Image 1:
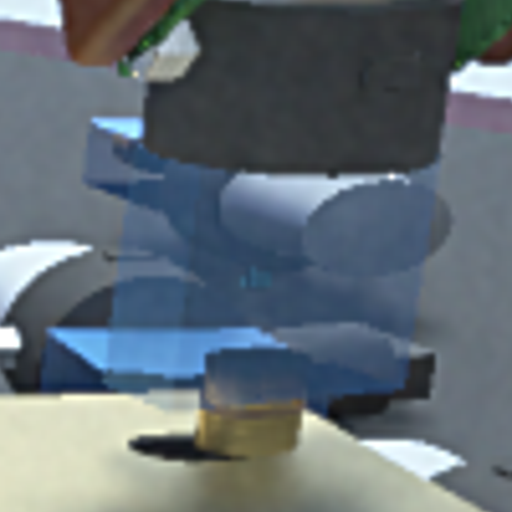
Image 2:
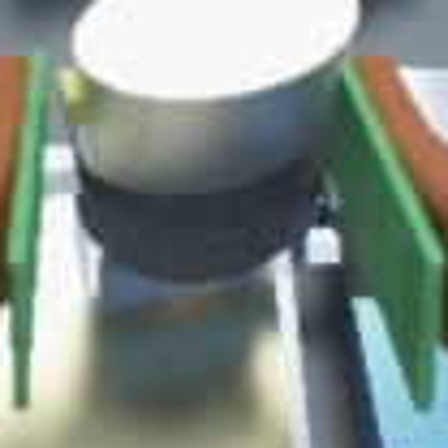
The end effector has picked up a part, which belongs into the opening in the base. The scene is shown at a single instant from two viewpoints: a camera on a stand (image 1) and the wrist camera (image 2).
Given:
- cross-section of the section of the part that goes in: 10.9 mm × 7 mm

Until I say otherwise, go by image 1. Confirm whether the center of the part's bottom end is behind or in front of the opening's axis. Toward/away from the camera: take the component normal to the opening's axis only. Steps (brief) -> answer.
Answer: Image 1: lower end at (245, 446), opening at (193, 447)
Image 2: lower end at (182, 273), opening at (144, 270)
Let g be the gap along the axis, d the offset away from image 1's camera, and s the offset to the right in image 1
s ≈ 4.9 mm
In image 1 it looks 0.7 mm out along the axis: 0.96 g + 0.27 d = 0.7
In image 2 it looks 0.0 mm out along the axis: 0.36 g + 0.86 d - 0.37 s = 0.0
Solving: g = 0.2 mm, d = 2.0 mm
Final answer: Behind

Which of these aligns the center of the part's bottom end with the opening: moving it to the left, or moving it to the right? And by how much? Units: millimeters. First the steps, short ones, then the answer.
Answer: Lower end at (245, 446), opening at (193, 447)
Gap along the axis ≈ 0.2 mm
Pushed straight in, it lands at (245, 447)
Its miss has a component of 51.3 px to the right
Scale that way ≈ 10.39 px/mm
Offset = 51.3 / 10.39 = 4.9 mm
Final answer: Left, 4.9 mm

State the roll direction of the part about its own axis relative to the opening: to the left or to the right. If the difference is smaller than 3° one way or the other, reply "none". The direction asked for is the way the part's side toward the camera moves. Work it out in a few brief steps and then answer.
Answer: Across its lower end, its midline runs from (204, 450) to (286, 441)
Matched to the opening, that would run from (198, 447) to (292, 444)
So it's rolled about 11° to the right
Final answer: Right

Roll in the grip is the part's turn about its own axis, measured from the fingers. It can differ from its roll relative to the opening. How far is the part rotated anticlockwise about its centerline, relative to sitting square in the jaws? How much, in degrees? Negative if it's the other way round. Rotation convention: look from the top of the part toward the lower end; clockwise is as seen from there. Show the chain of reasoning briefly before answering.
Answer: Across its lower end, its midline runs from (204, 450) to (286, 441)
Square in the fingers, that would run from (198, 447) to (292, 444)
So it's rolled about 12° anticlockwise
Final answer: +12
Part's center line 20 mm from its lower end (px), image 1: (274, 247)
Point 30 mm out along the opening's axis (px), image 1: (235, 145)
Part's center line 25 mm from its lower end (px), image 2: (192, 199)
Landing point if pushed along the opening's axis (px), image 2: (182, 274)
